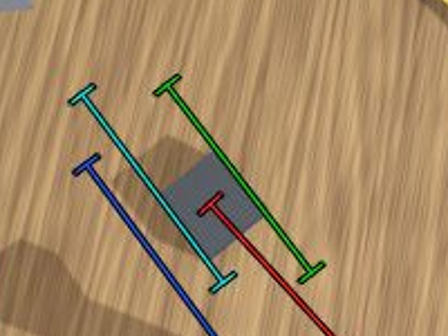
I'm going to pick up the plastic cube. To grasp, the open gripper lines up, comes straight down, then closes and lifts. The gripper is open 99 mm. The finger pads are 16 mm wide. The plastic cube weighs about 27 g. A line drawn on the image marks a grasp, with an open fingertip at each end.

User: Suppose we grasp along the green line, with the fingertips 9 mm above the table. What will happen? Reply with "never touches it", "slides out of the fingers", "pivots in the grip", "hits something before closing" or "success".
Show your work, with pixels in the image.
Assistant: Open fingertips: (167, 85) and (311, 272)
Way in: clear.
The fingers overlap it by 22 mm from their tips.
Width at the pads: 31 mm
Once gripped, the pads press on it head-on.
Weight: about 27 g
Center of mass: (212, 207), 14 mm horizontally from the middle of where it's gripped
The pads can hold that.
Answer: success
